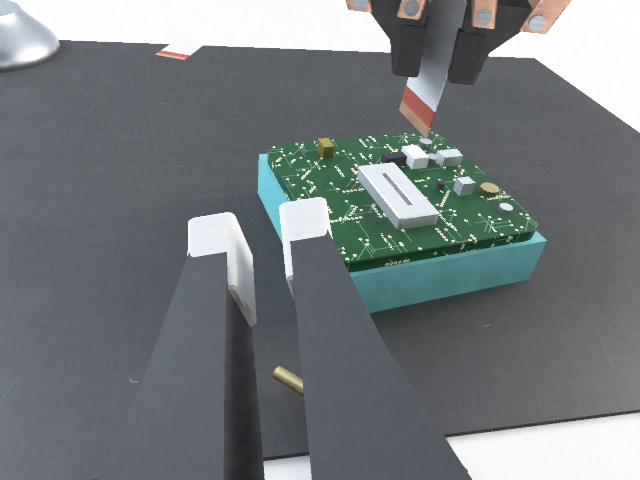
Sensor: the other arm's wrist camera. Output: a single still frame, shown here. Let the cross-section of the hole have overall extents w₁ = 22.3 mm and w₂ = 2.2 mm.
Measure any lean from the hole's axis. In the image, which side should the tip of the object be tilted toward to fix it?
Right

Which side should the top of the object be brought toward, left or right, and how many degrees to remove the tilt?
Left, 4°

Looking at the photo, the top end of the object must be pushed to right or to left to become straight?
left

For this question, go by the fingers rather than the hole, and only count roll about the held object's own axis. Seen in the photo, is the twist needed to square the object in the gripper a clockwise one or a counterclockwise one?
It's a clockwise twist.

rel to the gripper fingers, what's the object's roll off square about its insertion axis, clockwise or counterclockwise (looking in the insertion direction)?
counterclockwise

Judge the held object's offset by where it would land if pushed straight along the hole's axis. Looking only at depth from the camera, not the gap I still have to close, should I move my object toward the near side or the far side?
Toward the near side.

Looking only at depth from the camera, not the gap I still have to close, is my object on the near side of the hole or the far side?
It's on the far side.

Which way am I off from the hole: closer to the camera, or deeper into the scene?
Deeper into the scene.
